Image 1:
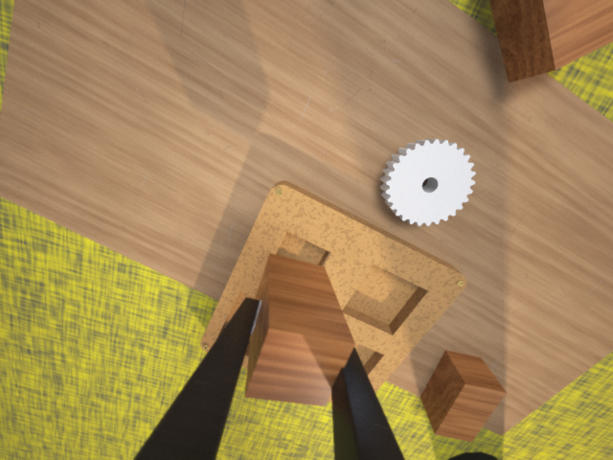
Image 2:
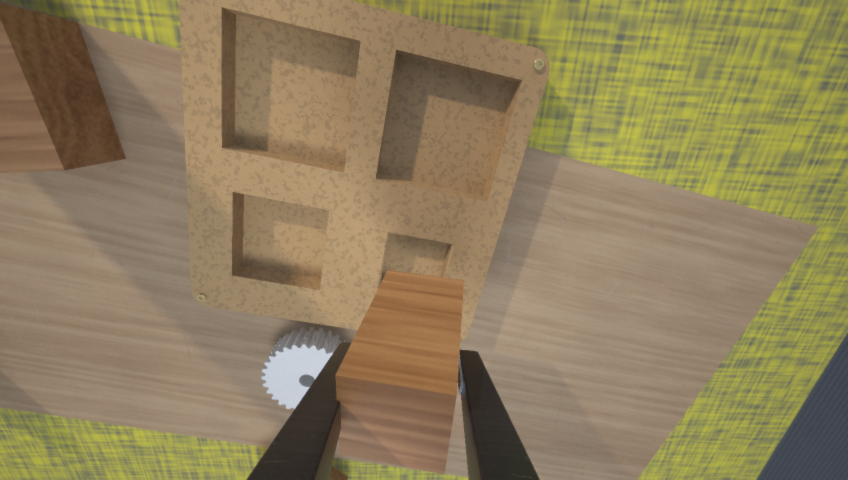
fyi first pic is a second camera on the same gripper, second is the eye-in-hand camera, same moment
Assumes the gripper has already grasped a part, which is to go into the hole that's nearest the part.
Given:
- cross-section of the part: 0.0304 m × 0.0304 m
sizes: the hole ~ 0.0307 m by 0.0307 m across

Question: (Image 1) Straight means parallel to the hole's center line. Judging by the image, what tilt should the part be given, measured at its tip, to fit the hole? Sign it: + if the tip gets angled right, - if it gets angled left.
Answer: 10°

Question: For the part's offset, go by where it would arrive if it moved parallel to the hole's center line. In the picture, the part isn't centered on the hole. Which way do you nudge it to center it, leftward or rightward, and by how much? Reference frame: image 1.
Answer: Rightward, 3.0 mm

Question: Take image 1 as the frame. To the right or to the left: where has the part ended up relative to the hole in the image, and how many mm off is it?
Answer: To the left, 3.0 mm

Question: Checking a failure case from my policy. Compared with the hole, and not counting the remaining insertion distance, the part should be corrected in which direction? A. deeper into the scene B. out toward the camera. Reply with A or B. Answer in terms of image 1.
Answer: A

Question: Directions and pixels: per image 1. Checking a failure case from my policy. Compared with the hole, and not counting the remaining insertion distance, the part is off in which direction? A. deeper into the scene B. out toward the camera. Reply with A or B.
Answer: B

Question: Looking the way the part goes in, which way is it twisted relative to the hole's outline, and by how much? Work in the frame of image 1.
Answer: Counterclockwise, 8°
